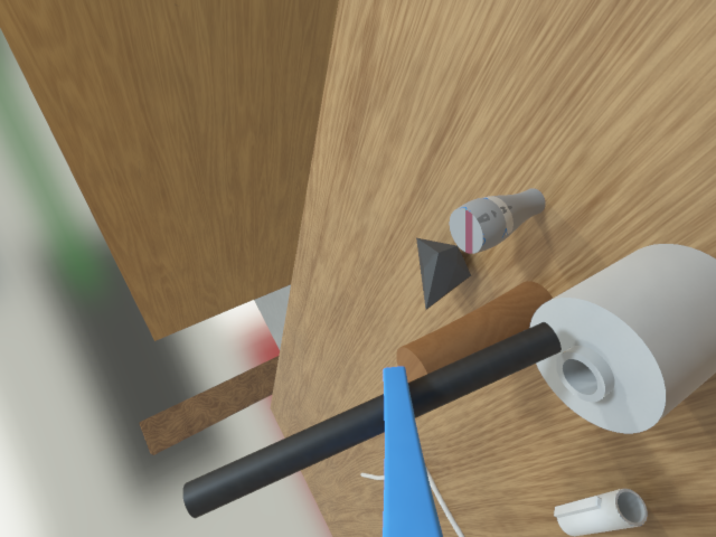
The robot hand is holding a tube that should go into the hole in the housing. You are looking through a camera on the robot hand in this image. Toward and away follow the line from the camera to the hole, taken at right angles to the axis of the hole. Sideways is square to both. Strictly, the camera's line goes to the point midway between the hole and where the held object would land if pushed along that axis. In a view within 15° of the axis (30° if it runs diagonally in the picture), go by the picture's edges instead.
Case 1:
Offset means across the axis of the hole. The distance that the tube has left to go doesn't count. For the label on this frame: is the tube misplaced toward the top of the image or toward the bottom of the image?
Top

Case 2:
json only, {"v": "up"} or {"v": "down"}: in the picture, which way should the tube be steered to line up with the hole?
{"v": "down"}

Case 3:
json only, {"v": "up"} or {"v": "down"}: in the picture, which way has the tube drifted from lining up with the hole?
{"v": "up"}

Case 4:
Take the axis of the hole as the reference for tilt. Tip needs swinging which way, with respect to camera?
Away from the camera.

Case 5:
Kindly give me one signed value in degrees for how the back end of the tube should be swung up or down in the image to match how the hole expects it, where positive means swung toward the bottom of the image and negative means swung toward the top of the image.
+8°
